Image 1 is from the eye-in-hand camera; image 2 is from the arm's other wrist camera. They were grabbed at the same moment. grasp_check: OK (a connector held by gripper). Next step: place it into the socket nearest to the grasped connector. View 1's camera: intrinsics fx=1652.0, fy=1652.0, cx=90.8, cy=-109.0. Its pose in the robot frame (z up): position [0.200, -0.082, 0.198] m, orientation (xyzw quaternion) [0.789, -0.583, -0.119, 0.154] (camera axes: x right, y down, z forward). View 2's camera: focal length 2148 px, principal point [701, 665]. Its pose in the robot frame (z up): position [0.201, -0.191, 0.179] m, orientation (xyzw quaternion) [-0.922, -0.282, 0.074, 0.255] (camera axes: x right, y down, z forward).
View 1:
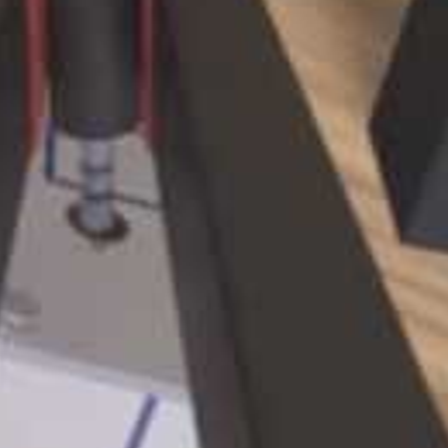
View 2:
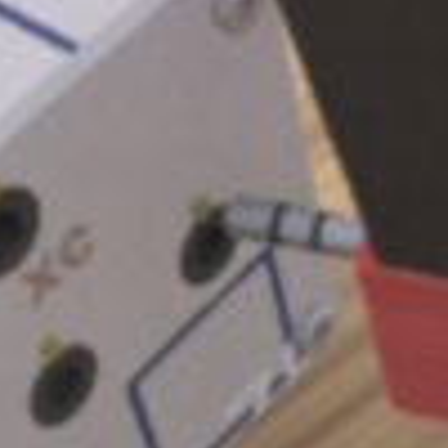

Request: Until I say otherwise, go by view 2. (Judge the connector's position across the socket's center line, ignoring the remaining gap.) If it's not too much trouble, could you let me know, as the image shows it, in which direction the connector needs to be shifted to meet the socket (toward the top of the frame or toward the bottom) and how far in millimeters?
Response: Toward the bottom of the frame, 3 mm
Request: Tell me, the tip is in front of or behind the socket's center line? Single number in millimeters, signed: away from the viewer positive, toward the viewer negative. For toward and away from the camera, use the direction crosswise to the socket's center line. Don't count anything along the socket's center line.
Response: -4
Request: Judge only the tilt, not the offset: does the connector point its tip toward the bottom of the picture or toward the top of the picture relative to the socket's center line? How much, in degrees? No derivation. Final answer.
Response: down, 17°
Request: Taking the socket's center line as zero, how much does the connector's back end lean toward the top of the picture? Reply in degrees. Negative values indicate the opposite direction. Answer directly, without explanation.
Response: 17
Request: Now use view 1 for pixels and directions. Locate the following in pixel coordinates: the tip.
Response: [97, 224]
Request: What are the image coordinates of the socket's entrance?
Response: [97, 222]
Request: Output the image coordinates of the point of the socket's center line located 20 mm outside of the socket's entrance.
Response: [152, 70]
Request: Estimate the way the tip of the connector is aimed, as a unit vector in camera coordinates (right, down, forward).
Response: [0.02, 0.90, 0.43]
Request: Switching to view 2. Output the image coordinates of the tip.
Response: [230, 214]
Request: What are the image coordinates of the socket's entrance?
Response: [210, 245]
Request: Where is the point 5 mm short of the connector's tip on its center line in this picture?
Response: [287, 225]
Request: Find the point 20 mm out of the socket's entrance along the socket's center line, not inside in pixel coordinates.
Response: [400, 351]
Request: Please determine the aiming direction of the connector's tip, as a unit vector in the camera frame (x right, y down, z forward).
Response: [-0.96, -0.21, 0.18]
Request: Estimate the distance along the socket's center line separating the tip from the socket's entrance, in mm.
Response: 3 mm
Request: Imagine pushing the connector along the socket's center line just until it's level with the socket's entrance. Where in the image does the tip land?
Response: [205, 201]
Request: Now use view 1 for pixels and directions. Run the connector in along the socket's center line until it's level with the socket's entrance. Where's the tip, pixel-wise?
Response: [90, 244]
